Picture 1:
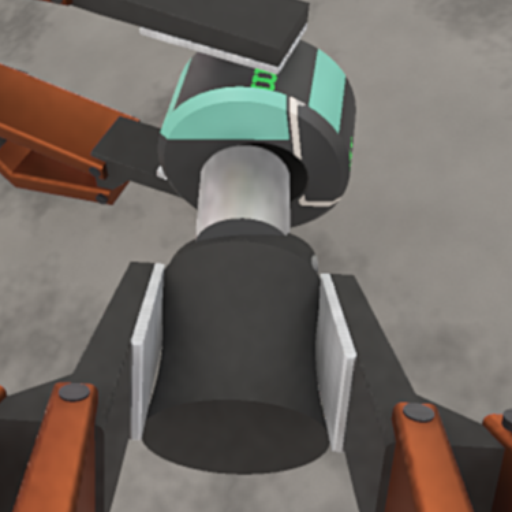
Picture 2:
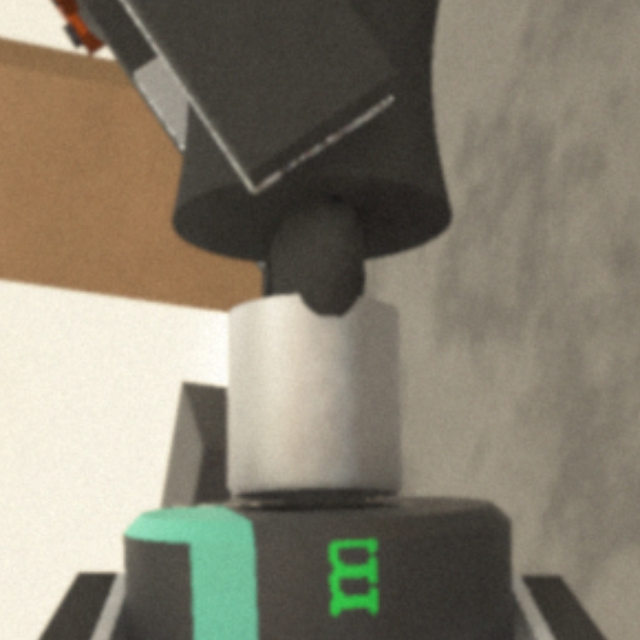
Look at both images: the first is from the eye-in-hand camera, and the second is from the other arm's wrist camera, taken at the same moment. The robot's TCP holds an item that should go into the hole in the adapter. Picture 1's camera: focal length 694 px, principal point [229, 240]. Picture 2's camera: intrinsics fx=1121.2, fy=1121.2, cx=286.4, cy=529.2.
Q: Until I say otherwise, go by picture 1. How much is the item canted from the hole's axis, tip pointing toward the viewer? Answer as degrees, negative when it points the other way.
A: 0
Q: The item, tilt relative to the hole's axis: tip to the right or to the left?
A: left
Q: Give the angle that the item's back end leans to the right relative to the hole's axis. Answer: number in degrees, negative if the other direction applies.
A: 8
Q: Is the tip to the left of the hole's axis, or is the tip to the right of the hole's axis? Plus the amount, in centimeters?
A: left, 0.50 cm
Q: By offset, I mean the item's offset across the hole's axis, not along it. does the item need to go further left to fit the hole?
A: no
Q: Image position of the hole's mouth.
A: [263, 177]
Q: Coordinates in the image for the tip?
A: [245, 175]
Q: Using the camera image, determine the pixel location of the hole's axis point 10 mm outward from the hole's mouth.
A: [257, 203]
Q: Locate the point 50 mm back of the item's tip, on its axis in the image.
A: [239, 333]
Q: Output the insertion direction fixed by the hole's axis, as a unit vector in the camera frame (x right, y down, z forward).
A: [0.18, -0.76, 0.62]
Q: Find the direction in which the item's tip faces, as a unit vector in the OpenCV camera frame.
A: [0.04, -0.79, 0.62]
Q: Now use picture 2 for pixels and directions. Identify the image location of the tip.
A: [315, 495]
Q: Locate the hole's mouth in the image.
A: [323, 505]
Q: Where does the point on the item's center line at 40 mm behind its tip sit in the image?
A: [311, 213]
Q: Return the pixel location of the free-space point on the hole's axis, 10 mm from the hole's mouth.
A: [321, 435]
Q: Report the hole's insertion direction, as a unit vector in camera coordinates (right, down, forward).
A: [0.03, 1.00, 0.08]
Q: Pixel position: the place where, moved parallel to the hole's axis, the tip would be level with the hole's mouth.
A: [316, 507]
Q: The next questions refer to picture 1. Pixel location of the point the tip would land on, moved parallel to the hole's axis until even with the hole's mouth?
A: [246, 171]
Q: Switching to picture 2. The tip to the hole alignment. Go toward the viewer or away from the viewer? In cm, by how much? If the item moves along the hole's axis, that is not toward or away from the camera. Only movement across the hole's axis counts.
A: away, 0.49 cm
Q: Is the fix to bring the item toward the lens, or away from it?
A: Away from the lens, 4.9 mm.
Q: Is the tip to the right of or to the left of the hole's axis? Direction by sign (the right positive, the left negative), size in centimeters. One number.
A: -0.11
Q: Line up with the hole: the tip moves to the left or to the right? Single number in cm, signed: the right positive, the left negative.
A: 0.11
